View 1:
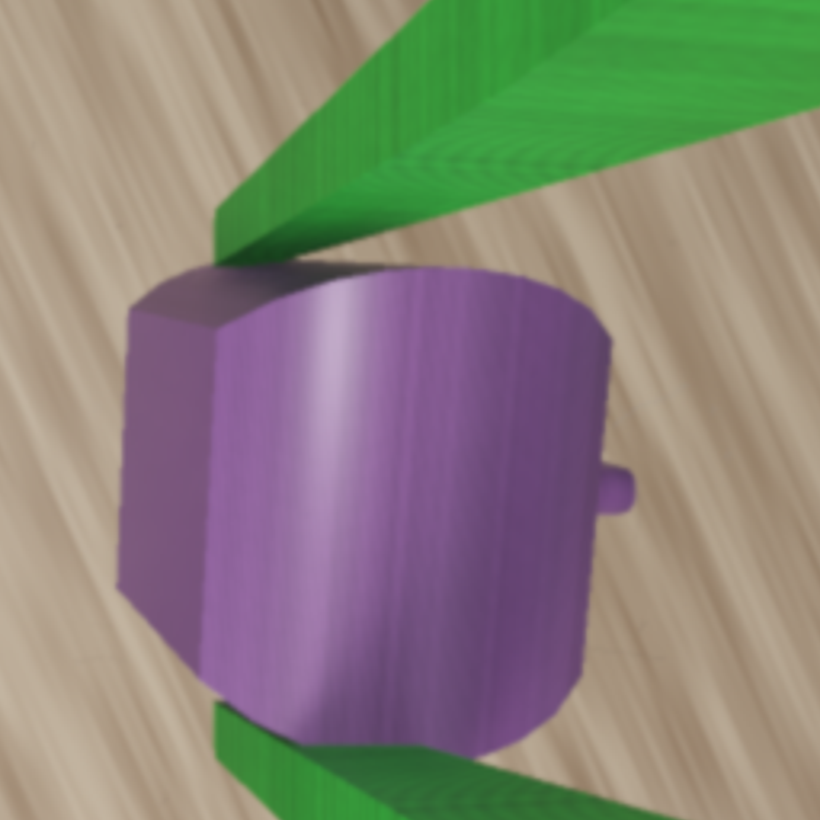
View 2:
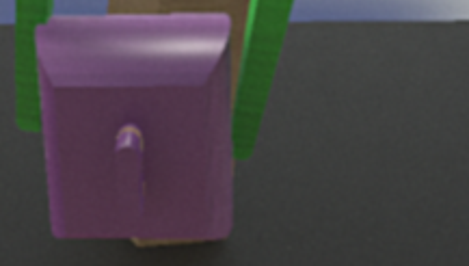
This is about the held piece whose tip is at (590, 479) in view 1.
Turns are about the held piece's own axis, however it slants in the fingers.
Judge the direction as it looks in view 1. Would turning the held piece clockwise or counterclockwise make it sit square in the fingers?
Counterclockwise
